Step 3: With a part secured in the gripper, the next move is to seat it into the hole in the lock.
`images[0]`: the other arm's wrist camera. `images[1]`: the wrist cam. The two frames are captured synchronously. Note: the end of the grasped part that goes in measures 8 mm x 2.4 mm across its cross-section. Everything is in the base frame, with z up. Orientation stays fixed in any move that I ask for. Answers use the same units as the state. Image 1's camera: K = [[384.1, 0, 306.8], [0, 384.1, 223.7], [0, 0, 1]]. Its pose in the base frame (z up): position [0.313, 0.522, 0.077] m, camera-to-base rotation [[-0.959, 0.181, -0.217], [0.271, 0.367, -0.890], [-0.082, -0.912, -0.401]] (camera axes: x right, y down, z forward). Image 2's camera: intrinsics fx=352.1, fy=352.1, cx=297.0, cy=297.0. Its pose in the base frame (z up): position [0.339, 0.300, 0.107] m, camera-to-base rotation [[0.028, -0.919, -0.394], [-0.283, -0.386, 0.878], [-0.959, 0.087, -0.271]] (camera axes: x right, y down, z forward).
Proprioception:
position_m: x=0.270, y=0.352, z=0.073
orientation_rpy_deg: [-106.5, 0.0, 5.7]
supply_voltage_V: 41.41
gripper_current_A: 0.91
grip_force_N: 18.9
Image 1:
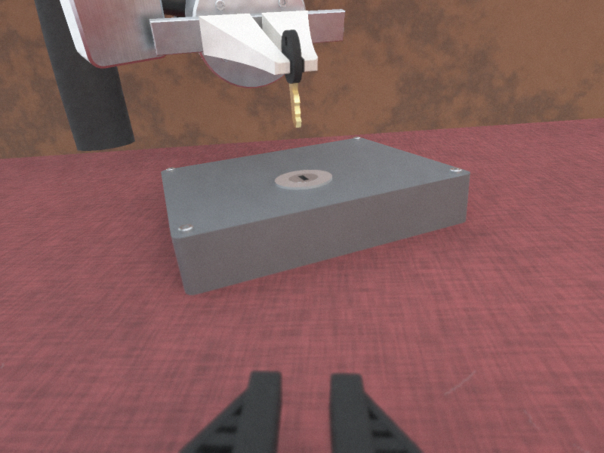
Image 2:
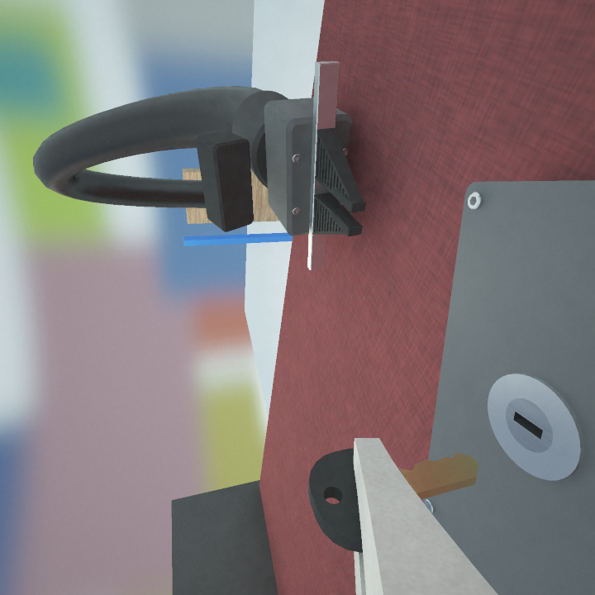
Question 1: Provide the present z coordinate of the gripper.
0.073 m

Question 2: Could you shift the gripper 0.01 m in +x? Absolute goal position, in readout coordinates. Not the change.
x=0.280, y=0.352, z=0.073

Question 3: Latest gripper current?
0.91 A

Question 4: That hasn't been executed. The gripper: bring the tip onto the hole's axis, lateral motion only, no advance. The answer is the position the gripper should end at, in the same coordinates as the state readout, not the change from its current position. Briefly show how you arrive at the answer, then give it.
Now at x=0.270, y=0.352, z=0.073
Move by x=0.001, y=0.006, z=0.000
x: 0.270 + 0.001 = 0.271
y: 0.352 + 0.006 = 0.358
z: 0.073 + 0.000 = 0.073
=> x=0.271, y=0.358, z=0.073
